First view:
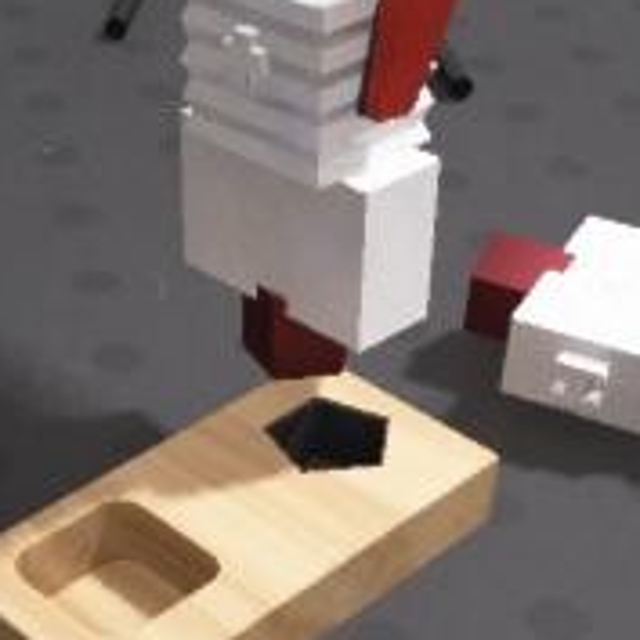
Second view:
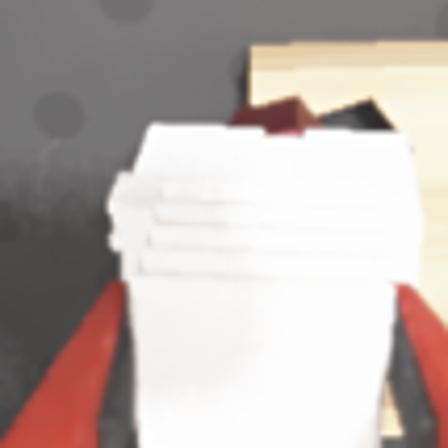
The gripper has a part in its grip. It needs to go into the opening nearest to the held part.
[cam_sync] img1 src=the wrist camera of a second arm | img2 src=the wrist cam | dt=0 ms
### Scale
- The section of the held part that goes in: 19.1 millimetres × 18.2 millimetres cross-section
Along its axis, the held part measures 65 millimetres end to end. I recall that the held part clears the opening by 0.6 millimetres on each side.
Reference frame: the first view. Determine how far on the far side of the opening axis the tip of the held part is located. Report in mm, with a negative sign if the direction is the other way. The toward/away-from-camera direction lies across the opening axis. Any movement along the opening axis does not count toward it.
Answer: +13.1
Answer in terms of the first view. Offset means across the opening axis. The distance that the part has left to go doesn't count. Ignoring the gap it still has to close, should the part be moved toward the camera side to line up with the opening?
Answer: Yes
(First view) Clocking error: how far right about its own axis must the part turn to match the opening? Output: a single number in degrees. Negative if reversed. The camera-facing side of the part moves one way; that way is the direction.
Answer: +2
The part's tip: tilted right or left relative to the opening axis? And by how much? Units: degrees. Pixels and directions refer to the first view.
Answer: 2 deg right
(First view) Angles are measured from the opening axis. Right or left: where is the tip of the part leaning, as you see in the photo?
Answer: right
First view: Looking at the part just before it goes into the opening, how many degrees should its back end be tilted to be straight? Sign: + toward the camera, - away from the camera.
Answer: +2°
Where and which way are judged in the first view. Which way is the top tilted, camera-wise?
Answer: Away from the camera.
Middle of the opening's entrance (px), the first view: (330, 435)
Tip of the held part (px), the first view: (300, 353)
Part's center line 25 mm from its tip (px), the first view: (303, 220)
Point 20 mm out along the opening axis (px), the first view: (339, 333)
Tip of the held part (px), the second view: (280, 140)
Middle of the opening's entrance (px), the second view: (351, 151)
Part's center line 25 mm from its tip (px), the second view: (273, 210)
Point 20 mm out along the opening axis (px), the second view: (361, 204)
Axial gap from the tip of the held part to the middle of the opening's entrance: 7.0 mm
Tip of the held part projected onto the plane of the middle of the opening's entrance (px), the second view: (279, 123)
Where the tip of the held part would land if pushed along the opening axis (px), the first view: (297, 387)
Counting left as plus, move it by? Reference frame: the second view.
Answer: -12.6 mm
